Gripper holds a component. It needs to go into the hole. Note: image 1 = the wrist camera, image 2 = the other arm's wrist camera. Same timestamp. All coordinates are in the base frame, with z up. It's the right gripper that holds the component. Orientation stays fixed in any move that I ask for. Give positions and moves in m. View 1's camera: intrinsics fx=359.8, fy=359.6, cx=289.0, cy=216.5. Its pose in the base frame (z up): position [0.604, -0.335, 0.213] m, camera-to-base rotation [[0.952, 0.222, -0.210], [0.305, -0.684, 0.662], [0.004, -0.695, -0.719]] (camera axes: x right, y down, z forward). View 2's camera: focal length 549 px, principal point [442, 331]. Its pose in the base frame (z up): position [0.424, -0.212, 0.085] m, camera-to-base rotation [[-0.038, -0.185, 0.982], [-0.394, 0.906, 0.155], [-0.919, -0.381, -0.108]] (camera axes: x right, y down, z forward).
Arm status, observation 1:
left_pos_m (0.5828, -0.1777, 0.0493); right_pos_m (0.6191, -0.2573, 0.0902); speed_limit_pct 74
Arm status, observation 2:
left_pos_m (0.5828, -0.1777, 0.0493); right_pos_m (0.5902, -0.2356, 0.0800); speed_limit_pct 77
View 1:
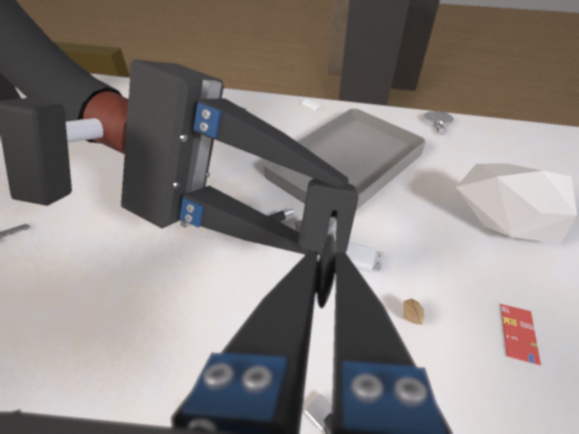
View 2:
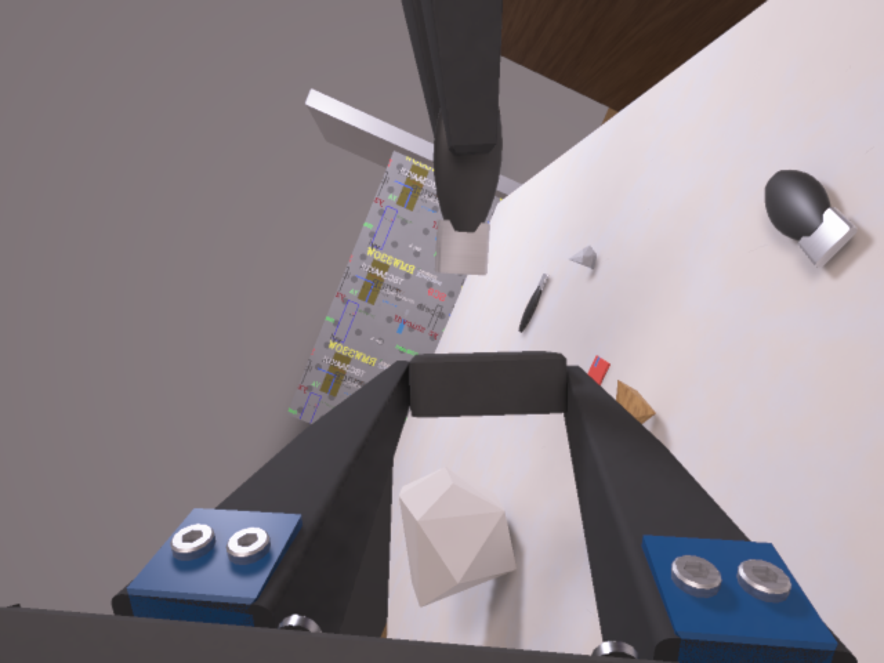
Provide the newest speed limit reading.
77%

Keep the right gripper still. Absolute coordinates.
(0.5902, -0.2356, 0.0800)
